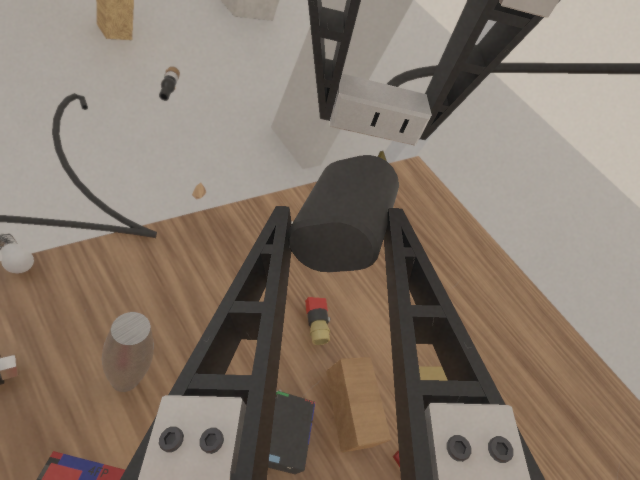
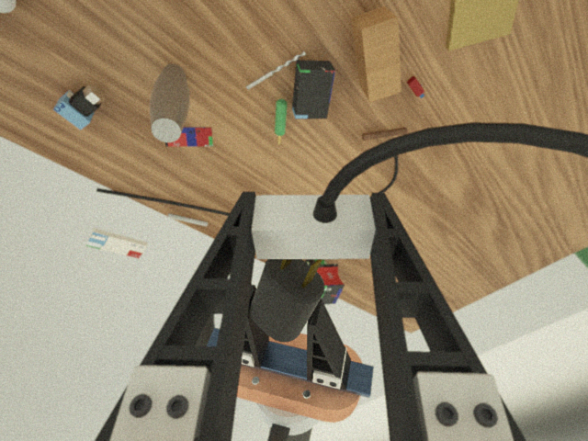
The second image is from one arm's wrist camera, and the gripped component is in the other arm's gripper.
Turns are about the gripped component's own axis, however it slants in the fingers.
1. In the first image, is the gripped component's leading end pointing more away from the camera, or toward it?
away
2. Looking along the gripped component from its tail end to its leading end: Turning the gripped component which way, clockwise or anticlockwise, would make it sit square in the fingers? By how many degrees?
clockwise, 22.9°
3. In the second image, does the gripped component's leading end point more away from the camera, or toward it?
toward
